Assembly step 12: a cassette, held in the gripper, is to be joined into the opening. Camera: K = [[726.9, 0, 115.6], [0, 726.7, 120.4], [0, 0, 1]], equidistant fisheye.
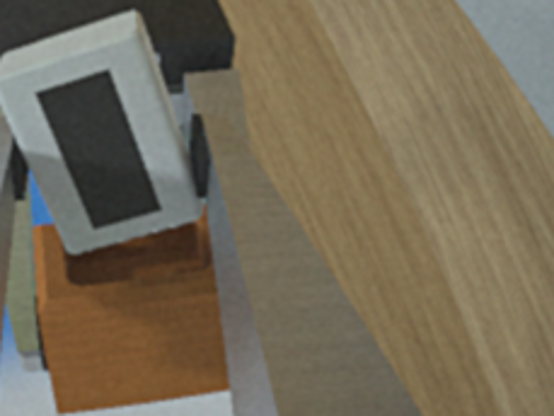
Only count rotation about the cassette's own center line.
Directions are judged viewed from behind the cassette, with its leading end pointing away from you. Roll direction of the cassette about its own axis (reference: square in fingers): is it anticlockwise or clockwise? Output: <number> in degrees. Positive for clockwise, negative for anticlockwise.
2

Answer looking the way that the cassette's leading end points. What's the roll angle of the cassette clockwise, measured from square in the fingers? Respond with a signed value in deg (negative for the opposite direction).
2

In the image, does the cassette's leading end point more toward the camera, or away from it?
Away
